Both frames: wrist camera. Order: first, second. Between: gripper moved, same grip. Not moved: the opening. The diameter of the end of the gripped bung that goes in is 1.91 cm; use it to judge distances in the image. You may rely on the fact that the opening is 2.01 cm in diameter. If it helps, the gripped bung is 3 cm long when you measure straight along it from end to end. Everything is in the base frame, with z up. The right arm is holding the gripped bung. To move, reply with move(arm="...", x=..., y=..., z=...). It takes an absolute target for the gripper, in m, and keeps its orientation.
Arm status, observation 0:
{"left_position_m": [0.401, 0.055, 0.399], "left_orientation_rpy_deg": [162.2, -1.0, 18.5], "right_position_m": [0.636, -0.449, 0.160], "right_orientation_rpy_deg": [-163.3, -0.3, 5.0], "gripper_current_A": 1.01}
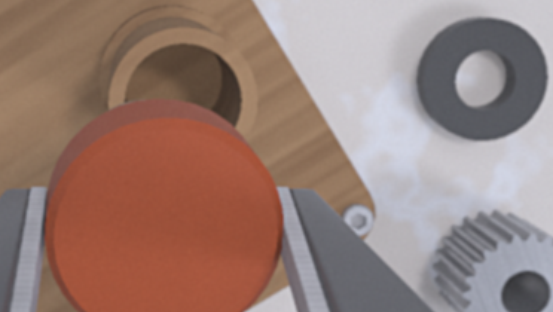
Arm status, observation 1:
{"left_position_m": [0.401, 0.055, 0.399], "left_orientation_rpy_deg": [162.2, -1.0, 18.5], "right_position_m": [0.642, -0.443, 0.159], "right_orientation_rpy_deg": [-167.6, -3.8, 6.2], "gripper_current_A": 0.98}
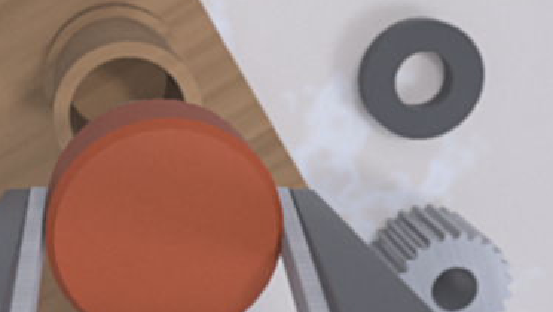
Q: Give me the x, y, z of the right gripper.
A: [0.642, -0.443, 0.159]

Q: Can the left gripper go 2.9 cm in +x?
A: move(arm="left", x=0.430, y=0.055, z=0.399)
